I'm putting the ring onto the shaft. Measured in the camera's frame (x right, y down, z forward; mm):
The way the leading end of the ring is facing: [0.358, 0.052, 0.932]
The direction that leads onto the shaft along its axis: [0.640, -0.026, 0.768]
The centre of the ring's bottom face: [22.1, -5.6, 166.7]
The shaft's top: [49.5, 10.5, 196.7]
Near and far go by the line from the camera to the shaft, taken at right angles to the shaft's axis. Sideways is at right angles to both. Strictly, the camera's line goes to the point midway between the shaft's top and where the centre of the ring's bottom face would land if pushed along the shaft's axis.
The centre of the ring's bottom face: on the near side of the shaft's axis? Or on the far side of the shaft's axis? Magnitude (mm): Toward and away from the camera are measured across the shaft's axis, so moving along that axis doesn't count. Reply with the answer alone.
1 mm to the far side
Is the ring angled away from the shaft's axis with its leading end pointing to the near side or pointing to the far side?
Far side
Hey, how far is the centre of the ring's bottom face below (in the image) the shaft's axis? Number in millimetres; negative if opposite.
-17
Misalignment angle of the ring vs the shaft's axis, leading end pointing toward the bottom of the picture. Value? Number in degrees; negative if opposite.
3
